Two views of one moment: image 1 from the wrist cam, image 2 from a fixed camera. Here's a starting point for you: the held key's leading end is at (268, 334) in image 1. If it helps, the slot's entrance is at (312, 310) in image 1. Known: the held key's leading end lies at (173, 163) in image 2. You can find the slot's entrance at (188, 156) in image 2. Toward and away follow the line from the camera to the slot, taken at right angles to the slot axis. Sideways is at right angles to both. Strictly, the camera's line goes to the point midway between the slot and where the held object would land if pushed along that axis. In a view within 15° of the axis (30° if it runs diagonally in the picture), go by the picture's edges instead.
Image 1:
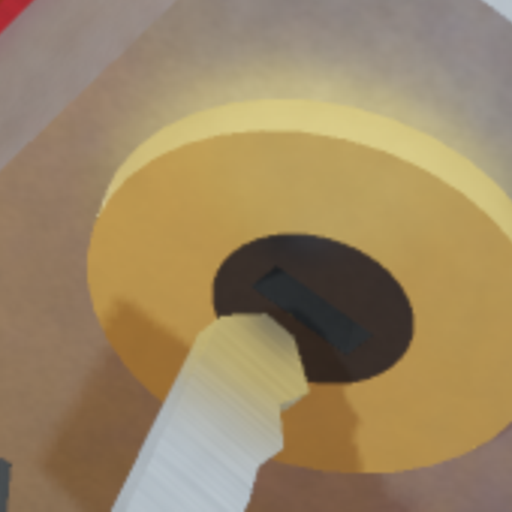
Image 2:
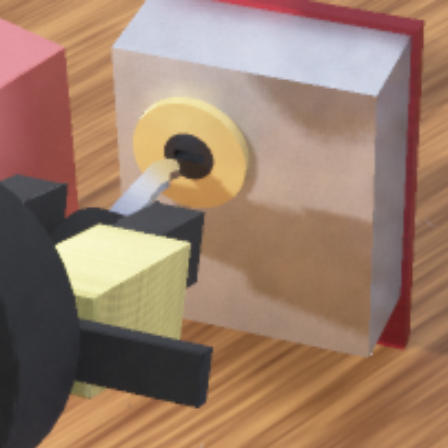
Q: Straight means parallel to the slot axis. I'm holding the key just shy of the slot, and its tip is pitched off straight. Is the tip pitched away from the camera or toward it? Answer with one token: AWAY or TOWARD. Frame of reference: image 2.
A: TOWARD
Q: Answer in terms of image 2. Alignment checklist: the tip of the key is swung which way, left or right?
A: right
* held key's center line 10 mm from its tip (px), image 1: (221, 438)
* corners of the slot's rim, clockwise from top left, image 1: (250, 286), (276, 264), (373, 334), (346, 354)
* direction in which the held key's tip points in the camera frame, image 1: [0.35, -0.45, 0.82]
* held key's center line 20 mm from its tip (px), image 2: (135, 204)
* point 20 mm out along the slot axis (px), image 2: (160, 199)
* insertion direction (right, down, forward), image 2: [0.34, -0.69, 0.64]
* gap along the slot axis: 4.4 mm
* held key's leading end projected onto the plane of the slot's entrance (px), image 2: (179, 154)
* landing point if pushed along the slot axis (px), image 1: (281, 286)
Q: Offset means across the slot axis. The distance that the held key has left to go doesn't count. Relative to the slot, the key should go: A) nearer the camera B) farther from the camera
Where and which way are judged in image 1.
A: B
